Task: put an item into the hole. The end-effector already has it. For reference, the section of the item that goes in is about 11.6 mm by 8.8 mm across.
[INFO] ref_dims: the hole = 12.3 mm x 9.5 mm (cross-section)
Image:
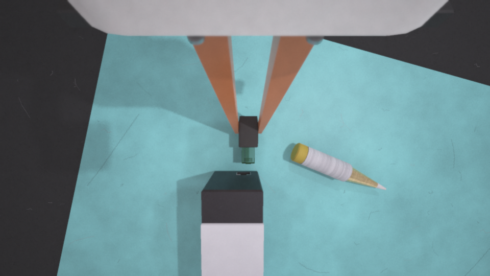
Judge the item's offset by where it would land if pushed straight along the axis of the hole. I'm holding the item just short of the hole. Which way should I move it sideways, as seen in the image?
Left.
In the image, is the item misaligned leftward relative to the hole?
No
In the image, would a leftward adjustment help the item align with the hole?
Yes
